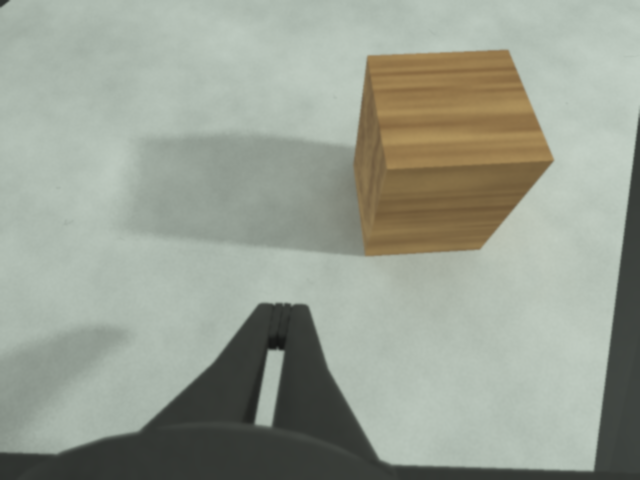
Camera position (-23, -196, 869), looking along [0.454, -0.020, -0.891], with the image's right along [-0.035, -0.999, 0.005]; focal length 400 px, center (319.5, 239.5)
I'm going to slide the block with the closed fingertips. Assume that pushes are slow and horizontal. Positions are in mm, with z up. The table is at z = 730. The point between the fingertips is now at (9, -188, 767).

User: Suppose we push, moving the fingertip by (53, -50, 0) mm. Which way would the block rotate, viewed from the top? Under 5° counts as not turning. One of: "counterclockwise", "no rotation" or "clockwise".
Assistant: no rotation

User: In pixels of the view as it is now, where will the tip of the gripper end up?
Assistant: (438, 146)

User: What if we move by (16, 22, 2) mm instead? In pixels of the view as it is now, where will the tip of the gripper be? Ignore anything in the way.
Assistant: (202, 253)

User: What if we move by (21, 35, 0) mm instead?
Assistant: (160, 240)

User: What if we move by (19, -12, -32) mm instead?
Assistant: (323, 284)
